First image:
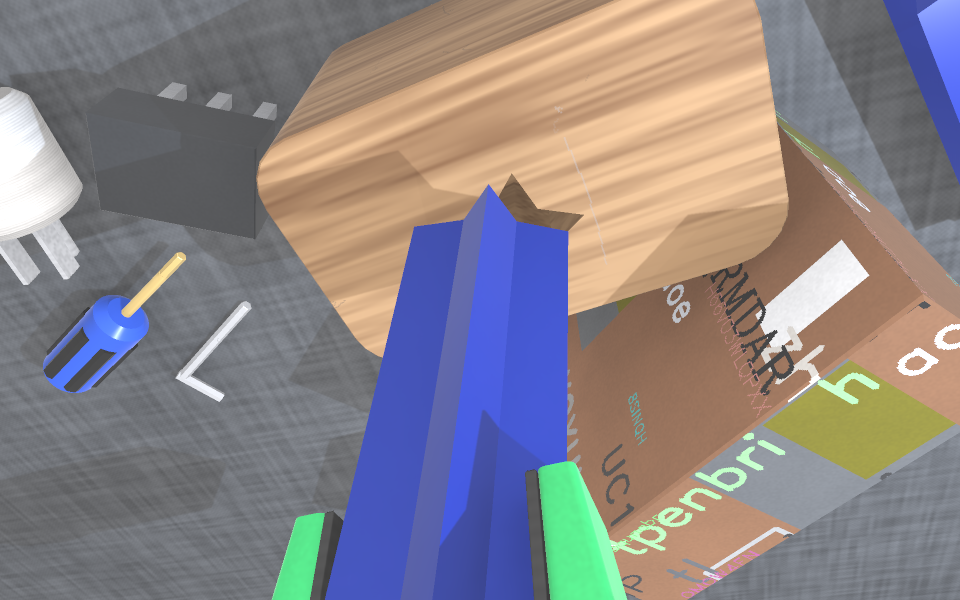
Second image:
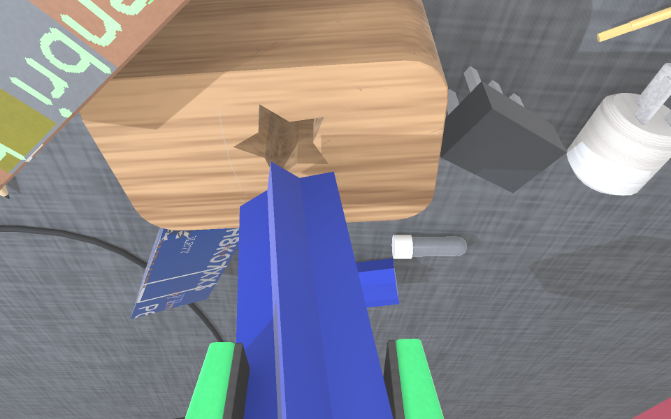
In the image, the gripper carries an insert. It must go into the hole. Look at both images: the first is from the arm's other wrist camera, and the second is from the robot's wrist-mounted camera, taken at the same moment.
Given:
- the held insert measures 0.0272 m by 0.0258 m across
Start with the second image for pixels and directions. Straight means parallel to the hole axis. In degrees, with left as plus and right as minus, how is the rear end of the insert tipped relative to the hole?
-6°

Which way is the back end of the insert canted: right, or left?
It's canted right.

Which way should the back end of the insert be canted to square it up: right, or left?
It should be canted left.

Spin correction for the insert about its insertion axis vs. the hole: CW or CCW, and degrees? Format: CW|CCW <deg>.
CCW 3

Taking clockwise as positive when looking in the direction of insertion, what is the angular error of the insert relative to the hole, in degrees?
3°

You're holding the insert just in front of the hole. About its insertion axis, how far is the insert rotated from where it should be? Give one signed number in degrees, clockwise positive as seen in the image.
+3°

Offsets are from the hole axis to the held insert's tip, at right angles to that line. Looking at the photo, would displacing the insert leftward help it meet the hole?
Yes

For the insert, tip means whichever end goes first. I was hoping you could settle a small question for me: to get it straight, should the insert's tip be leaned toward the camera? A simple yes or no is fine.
Yes

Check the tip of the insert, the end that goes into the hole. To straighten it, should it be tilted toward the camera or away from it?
Toward the camera

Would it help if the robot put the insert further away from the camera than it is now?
No

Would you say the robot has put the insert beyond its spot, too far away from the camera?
Yes
